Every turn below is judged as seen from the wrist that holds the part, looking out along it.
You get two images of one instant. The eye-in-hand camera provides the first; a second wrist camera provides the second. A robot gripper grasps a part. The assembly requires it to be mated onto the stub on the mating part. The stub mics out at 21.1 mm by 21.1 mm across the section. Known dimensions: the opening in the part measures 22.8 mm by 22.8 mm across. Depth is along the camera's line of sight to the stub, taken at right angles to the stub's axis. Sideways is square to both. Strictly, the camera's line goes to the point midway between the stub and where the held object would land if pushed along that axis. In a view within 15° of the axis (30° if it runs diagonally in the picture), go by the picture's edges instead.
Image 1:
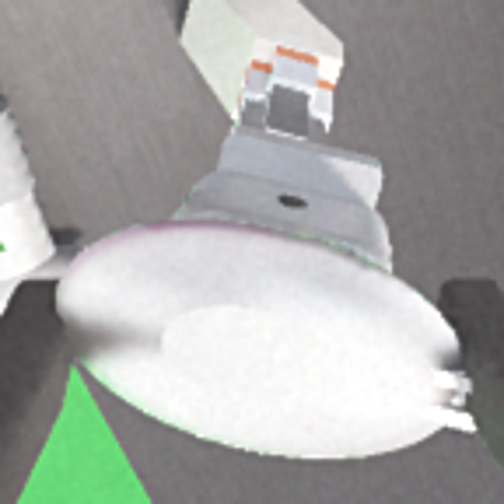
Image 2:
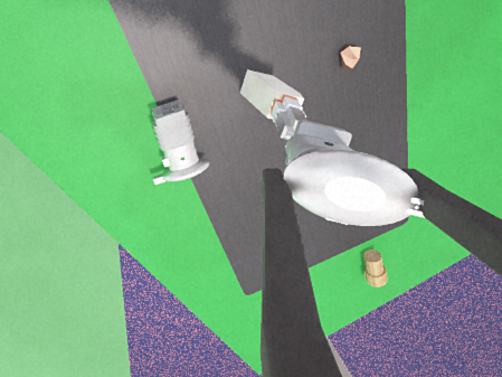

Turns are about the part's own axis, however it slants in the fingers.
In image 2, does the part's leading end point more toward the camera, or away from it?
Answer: away
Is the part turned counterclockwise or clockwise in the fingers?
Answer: clockwise
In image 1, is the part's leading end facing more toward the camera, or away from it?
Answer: away
